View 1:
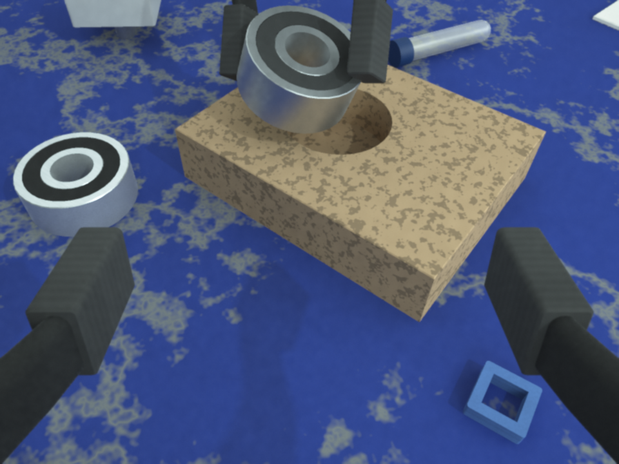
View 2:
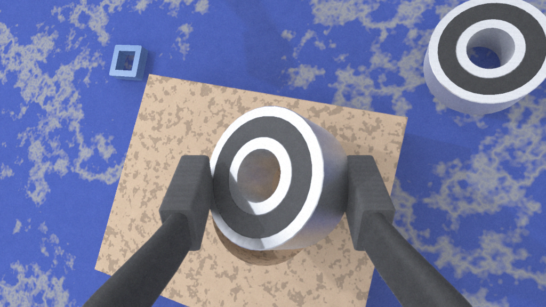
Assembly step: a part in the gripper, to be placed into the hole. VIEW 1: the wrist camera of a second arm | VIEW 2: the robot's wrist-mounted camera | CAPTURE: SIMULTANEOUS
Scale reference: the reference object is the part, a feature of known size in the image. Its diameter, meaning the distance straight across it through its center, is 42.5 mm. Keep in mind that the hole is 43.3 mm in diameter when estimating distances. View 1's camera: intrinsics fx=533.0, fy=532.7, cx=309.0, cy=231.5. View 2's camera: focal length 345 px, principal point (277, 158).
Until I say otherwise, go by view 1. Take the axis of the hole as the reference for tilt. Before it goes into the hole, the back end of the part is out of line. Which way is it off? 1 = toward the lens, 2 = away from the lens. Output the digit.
1
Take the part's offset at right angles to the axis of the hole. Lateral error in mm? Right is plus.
-17.1 mm
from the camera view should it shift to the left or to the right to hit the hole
to the right
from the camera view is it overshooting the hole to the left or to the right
to the left
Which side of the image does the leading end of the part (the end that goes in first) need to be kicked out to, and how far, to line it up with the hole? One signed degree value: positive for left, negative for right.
-15°
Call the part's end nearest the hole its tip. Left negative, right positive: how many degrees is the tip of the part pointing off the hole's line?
-15°
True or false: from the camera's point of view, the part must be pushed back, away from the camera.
True
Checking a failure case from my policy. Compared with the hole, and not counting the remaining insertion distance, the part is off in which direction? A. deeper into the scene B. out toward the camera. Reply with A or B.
B
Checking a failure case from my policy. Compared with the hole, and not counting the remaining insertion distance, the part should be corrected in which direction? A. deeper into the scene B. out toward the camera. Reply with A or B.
A
